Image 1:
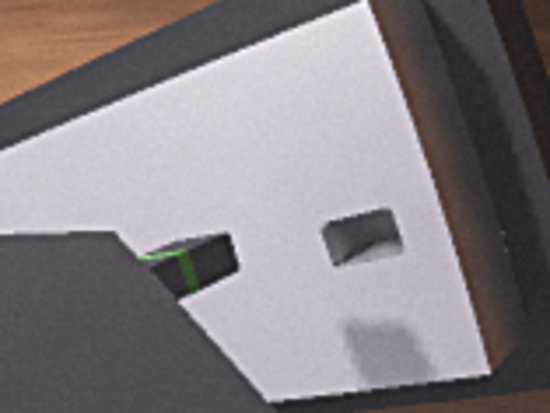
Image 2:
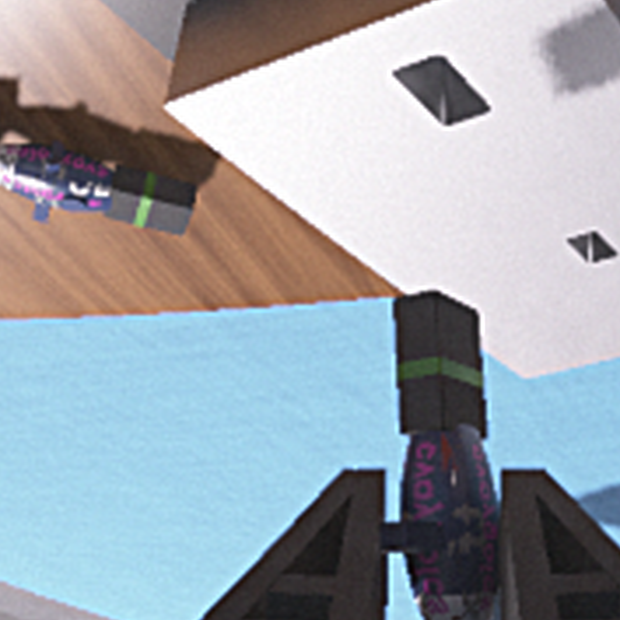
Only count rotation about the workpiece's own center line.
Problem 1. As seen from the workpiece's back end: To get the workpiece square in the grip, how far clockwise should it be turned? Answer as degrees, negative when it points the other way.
28
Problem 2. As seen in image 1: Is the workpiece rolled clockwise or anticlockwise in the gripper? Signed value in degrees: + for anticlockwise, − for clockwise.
28
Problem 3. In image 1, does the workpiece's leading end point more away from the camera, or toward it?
away
